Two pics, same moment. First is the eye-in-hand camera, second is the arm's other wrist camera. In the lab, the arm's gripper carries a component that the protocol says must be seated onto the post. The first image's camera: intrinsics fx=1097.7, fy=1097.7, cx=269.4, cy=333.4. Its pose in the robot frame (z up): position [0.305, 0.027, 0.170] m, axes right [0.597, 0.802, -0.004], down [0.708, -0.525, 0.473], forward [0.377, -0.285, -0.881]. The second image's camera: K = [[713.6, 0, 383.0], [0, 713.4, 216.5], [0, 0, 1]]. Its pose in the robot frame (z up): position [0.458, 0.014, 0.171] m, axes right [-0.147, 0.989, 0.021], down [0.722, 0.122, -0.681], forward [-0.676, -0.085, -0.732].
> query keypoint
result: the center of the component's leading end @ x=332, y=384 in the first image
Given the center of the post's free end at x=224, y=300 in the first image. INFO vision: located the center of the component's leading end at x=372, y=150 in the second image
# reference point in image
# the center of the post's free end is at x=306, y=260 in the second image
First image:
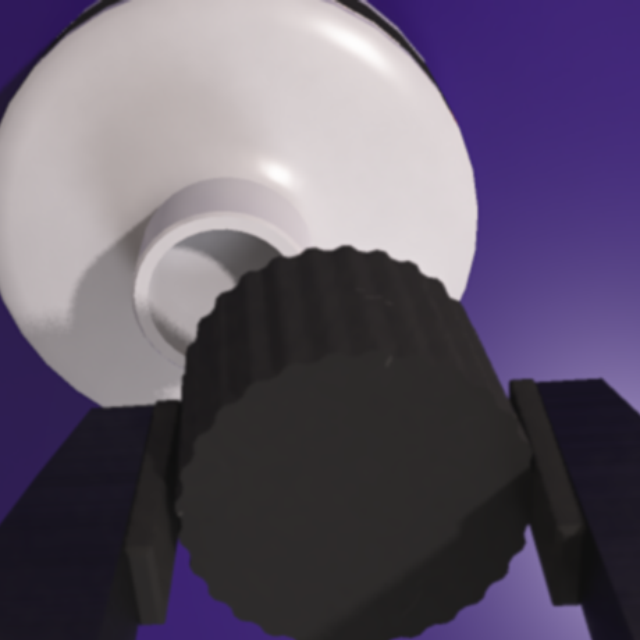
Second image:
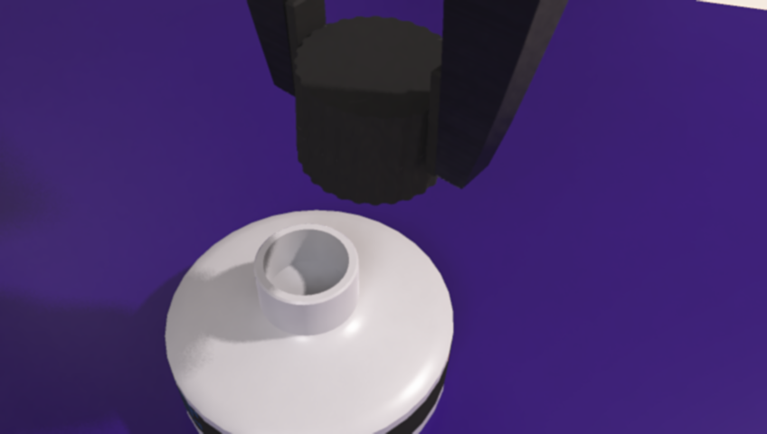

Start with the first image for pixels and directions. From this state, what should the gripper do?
Swing the component's tail end 3 degrees left, pivoting on its leading end. Shift the component 12 mm left and 9 mm to the far side. Then guide it straight on.
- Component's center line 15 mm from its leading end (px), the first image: x=349, y=470
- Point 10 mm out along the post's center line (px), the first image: x=221, y=335
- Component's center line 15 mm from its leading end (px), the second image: x=377, y=89
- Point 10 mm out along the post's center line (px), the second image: x=303, y=233
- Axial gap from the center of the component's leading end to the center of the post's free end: 37 mm
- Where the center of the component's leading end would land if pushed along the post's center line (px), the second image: x=370, y=268
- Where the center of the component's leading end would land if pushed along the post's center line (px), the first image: x=319, y=235
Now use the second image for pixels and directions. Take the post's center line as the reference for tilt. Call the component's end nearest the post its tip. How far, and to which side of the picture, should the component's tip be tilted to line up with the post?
3° to the right
